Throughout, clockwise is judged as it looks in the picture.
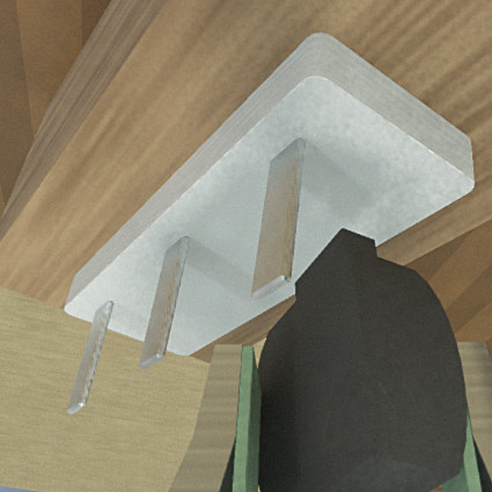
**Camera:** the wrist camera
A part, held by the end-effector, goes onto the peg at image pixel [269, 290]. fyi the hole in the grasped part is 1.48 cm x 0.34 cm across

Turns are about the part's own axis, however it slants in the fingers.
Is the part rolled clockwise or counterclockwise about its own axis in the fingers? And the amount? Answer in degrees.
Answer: 31.2° clockwise
